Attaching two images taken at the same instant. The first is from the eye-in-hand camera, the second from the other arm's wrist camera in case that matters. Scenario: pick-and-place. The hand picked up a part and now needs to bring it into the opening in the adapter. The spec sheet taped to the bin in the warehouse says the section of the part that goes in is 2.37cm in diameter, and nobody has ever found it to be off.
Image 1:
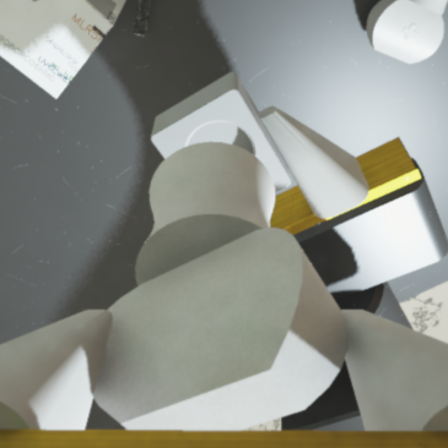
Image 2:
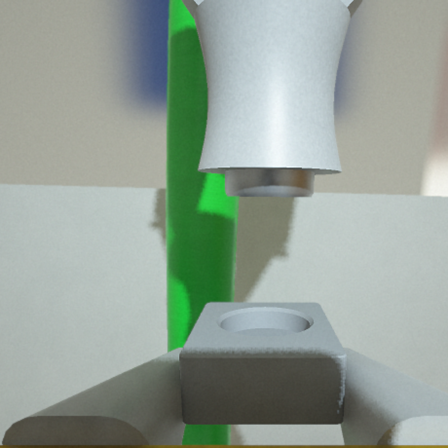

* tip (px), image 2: [269, 196]
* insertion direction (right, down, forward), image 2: [0.00, 0.97, 0.23]
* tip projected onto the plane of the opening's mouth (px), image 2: [268, 313]
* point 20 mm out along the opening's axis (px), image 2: [265, 246]
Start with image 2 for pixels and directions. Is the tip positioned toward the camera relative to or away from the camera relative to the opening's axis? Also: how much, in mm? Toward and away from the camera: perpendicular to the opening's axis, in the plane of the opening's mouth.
6 mm away
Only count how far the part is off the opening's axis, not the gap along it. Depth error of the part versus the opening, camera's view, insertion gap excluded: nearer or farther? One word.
farther
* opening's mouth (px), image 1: [219, 154]
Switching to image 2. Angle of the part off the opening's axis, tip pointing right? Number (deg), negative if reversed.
-1
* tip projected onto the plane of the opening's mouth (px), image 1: [213, 138]
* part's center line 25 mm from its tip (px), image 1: [211, 236]
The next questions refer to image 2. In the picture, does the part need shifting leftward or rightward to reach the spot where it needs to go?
It needs shifting leftward.
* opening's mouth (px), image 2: [265, 320]
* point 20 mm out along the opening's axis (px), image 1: [219, 182]
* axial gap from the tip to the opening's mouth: 33 mm
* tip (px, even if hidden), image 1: [212, 187]
